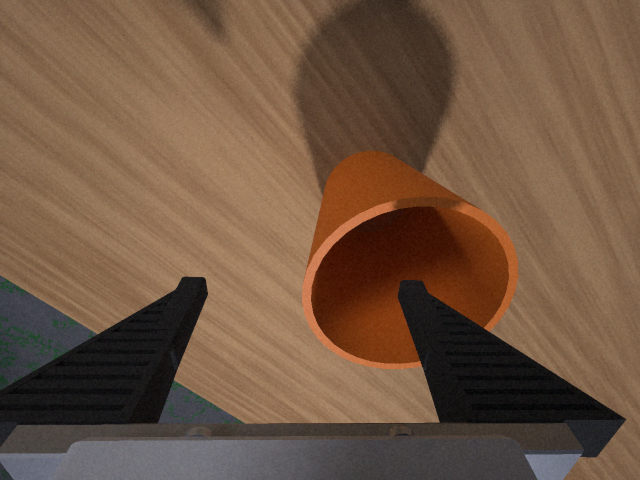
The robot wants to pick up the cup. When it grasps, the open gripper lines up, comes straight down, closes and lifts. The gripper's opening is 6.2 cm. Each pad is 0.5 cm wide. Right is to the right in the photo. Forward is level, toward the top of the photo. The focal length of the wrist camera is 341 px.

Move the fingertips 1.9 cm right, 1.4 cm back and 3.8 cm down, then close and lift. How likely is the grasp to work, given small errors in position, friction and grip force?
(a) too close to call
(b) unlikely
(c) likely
c

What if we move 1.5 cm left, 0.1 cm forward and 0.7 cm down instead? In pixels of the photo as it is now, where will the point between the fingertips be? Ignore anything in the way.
[260, 273]

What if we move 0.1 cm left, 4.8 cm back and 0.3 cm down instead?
[303, 378]

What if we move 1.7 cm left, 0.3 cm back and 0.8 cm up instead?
[247, 312]

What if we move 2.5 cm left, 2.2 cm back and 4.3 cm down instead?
[253, 269]

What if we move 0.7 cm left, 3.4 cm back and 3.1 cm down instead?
[291, 304]

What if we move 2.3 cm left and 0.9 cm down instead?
[236, 272]

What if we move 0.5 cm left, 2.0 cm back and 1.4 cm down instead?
[292, 308]

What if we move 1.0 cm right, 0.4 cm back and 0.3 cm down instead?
[335, 291]
